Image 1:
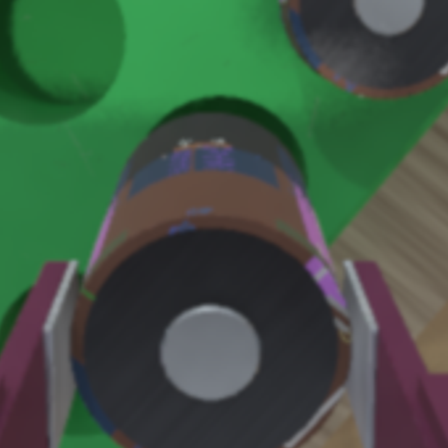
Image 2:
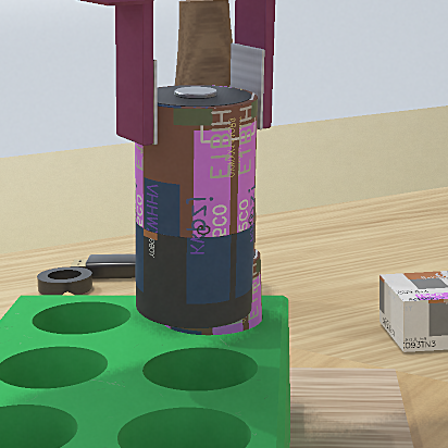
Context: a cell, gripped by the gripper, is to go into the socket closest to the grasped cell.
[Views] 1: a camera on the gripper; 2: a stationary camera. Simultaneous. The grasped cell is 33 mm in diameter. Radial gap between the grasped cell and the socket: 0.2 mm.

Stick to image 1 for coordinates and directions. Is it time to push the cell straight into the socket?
No. Swing the cell's tail end 5° up in the image, pivoting on its tip. Move the cell 1.8 mm right and 0.8 mm up in the image. Then push it straight in.
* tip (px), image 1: (210, 206)
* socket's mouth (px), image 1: (220, 182)
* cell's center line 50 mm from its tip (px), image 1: (210, 314)
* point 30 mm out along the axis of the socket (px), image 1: (221, 214)
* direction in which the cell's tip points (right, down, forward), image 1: [0.00, -0.23, 0.97]
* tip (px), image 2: (193, 306)
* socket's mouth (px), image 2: (199, 368)
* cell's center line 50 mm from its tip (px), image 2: (195, 135)
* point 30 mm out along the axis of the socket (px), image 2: (196, 268)
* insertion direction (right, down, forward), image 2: [0.05, 0.98, 0.21]
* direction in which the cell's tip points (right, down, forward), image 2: [0.01, 0.96, 0.28]
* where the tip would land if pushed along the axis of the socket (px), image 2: (196, 370)
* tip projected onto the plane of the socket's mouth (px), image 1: (211, 186)
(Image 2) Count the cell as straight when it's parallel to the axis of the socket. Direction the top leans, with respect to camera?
Toward the camera.
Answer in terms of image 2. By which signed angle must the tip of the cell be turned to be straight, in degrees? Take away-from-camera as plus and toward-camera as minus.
-4°
